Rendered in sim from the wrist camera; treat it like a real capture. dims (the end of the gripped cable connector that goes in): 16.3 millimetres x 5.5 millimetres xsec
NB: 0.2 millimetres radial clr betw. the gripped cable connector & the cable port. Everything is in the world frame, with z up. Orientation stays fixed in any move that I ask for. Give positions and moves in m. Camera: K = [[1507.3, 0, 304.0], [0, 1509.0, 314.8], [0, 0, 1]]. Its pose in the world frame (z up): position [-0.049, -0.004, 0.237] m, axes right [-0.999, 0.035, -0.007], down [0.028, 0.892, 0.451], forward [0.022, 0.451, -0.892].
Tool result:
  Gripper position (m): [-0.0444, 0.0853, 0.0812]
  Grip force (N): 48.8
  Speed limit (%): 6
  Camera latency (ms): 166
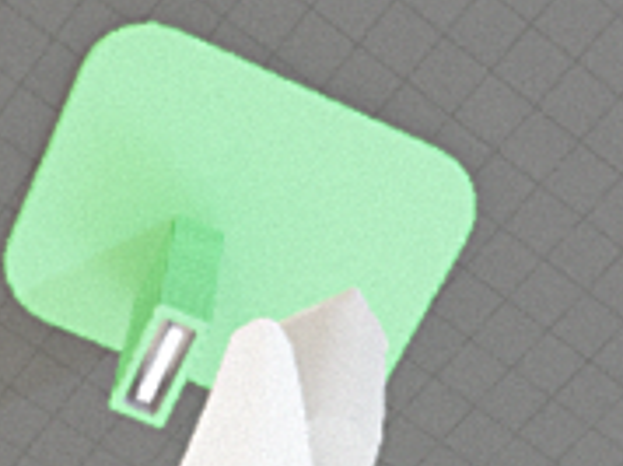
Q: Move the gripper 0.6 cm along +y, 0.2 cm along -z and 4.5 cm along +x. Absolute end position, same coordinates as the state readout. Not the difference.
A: [0.0006, 0.0913, 0.0792]
